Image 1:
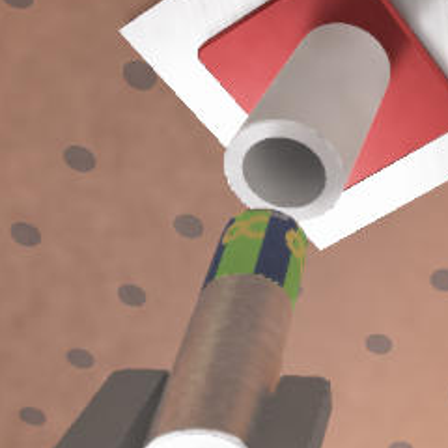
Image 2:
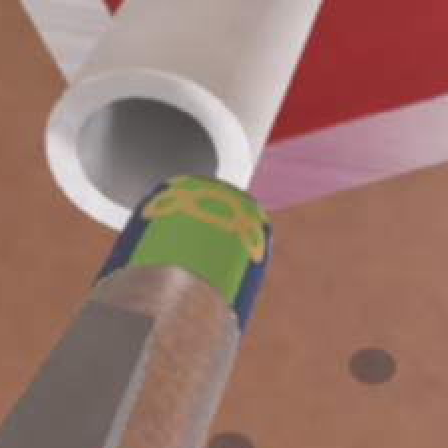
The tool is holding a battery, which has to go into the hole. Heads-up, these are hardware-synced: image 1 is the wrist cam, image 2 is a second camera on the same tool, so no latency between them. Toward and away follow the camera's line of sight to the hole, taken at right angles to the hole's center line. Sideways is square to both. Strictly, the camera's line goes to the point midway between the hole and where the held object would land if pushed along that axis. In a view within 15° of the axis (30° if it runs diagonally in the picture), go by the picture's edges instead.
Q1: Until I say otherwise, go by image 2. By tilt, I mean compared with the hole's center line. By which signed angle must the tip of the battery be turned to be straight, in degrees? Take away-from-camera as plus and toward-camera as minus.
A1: -7°
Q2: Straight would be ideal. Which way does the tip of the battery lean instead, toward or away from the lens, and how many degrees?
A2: Away from the lens, 7°
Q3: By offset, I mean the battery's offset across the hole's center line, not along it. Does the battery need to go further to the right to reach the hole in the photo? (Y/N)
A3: N
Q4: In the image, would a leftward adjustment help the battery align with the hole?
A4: Yes
